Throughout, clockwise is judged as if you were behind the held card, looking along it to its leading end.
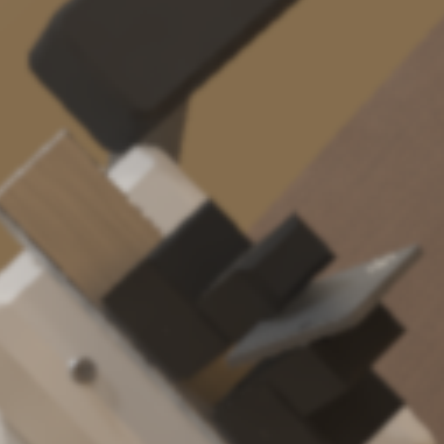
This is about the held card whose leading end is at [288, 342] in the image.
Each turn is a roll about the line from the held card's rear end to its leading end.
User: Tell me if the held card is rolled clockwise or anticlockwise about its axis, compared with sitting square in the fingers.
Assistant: anticlockwise
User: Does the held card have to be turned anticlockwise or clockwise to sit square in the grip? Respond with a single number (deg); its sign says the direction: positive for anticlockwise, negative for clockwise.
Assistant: -19.3
